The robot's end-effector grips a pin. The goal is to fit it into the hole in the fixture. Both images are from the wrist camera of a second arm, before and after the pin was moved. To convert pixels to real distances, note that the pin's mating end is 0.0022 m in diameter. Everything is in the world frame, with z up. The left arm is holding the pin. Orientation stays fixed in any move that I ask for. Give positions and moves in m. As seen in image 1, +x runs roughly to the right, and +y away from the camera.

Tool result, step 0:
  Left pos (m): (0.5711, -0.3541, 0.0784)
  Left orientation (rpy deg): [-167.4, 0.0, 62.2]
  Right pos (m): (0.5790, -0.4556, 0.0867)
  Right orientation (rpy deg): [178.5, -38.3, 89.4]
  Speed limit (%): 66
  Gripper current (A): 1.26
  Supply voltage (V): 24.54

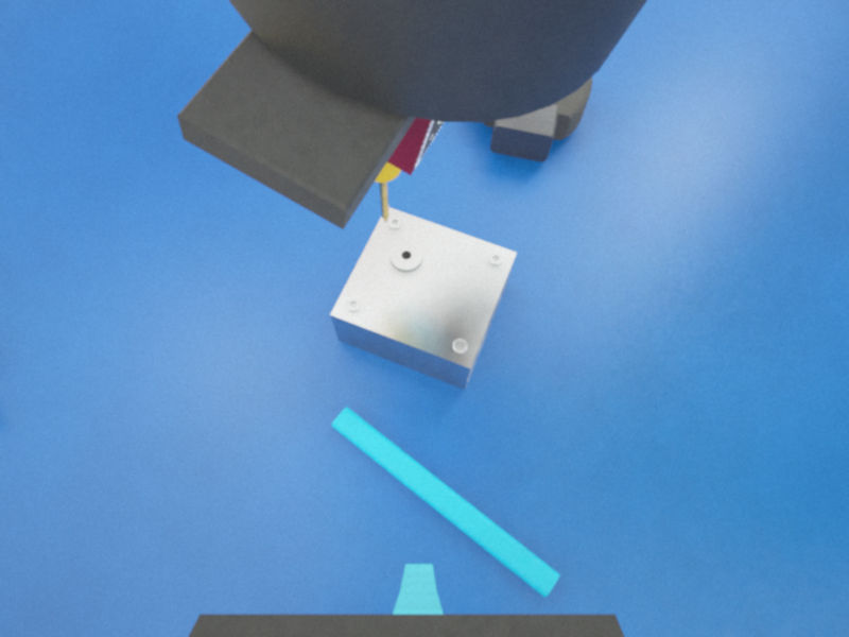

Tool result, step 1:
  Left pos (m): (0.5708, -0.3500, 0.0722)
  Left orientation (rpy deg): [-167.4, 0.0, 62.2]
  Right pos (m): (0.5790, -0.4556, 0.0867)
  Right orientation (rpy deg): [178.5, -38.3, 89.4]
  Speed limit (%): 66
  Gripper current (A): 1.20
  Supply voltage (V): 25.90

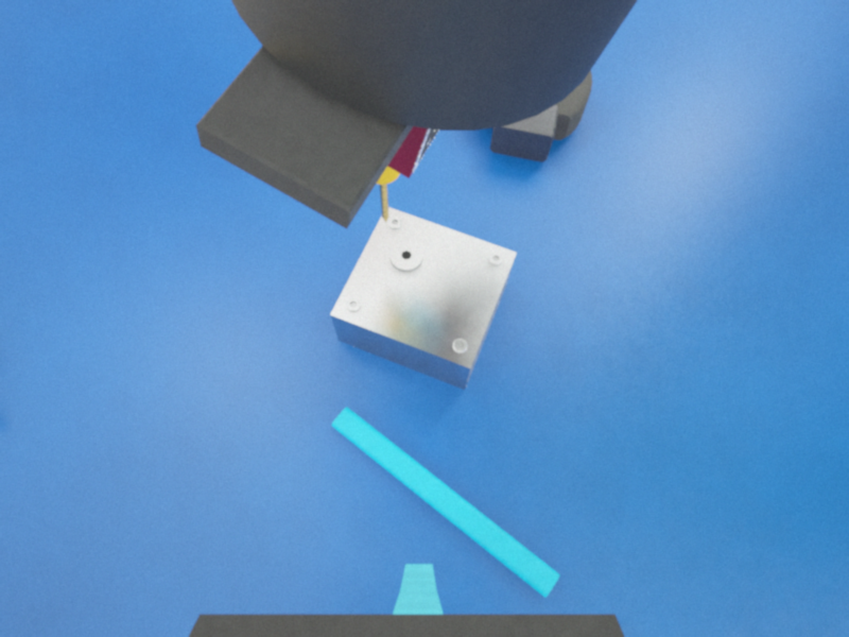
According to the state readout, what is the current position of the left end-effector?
(0.5708, -0.3500, 0.0722)
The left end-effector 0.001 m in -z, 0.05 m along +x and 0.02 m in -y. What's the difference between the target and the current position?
(0.0500, -0.0200, -0.0010)
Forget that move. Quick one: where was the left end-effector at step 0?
(0.5711, -0.3541, 0.0784)
